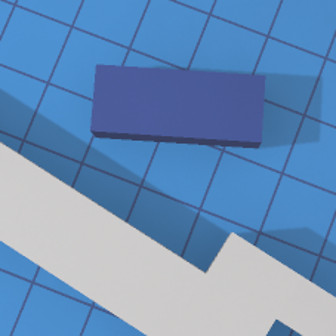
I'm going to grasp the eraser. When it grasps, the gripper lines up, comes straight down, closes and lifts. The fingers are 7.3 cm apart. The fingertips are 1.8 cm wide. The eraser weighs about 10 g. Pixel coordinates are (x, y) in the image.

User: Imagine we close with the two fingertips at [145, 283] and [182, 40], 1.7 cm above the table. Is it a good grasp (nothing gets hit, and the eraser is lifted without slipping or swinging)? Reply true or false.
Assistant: false
